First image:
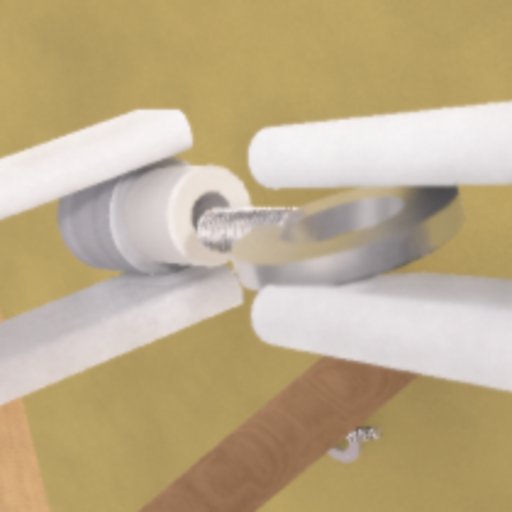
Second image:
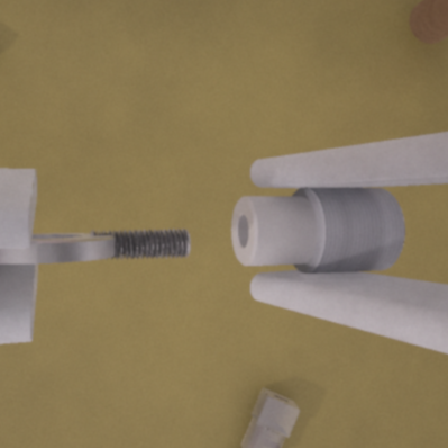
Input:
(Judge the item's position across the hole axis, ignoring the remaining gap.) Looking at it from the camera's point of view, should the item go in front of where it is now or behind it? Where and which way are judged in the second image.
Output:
behind

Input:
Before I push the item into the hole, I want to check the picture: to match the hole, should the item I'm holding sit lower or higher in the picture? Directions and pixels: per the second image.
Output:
higher

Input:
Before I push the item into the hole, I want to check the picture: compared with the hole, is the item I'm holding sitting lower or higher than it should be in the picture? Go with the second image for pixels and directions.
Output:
lower
